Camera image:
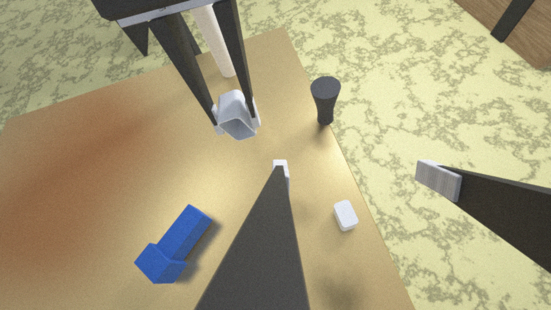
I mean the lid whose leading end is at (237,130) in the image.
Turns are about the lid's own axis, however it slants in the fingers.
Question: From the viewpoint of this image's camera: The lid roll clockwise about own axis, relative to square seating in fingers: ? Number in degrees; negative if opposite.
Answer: -14
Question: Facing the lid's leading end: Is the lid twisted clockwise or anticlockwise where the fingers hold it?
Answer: anticlockwise
